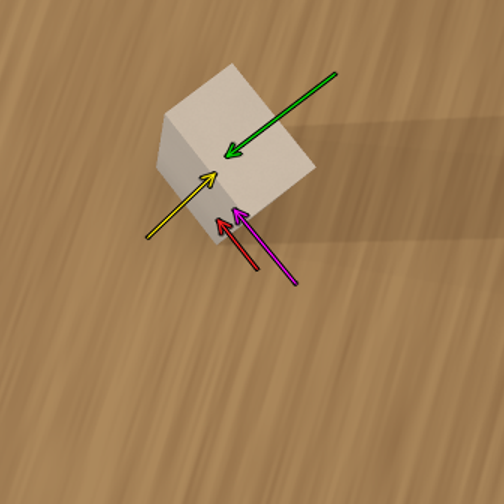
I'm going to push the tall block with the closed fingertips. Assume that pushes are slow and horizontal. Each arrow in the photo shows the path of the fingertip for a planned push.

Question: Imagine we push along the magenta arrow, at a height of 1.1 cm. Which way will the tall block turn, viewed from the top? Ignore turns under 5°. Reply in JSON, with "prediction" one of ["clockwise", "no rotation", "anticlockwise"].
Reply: {"prediction": "no rotation"}
